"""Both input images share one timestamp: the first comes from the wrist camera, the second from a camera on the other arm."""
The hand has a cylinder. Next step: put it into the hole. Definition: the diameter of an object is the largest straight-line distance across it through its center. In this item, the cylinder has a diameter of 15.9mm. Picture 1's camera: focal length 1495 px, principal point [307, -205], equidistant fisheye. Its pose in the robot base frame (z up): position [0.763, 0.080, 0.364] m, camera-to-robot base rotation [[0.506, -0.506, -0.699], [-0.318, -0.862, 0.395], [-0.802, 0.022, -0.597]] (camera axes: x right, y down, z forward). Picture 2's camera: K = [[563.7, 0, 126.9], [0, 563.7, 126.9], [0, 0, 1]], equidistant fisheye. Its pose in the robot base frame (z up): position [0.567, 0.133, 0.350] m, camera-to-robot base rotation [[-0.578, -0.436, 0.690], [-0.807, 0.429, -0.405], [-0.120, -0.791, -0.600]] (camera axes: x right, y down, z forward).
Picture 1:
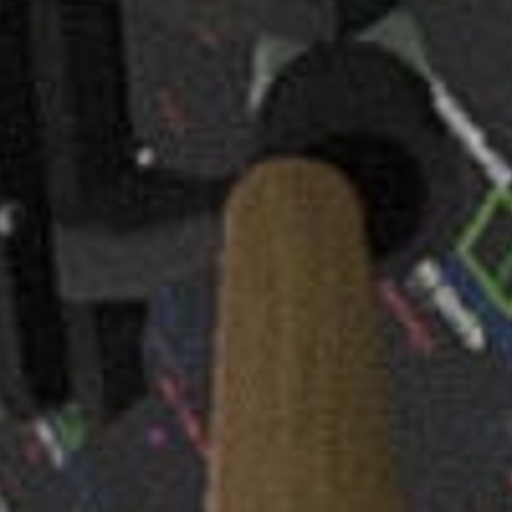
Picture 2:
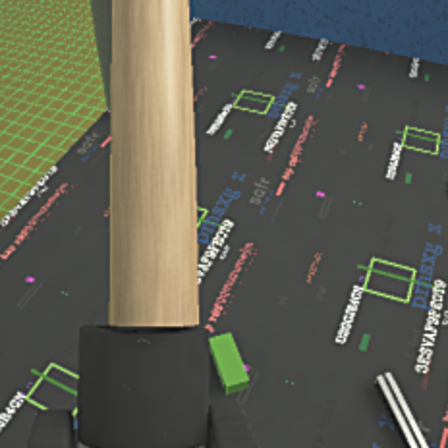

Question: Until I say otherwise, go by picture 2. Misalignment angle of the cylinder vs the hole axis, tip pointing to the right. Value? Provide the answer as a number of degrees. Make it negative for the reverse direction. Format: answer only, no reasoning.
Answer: 1.3
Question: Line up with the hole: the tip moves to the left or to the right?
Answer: Left
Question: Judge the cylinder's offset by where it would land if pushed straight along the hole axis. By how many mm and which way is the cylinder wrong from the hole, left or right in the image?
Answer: 1.7 mm right
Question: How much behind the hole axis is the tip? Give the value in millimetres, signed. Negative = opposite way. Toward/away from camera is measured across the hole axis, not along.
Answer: -7.5
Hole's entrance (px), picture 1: [355, 199]
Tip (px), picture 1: [293, 218]
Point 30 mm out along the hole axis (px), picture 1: [370, 326]
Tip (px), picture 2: [154, 324]
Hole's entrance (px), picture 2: [144, 328]
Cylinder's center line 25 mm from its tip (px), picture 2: [153, 189]
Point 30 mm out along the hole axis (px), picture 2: [147, 176]
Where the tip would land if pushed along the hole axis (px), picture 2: [153, 330]
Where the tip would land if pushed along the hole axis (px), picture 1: [293, 214]
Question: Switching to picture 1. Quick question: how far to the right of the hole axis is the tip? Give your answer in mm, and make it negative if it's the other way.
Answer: -7.5
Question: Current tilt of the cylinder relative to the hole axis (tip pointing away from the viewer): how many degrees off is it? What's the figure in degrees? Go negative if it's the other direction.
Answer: 1.3
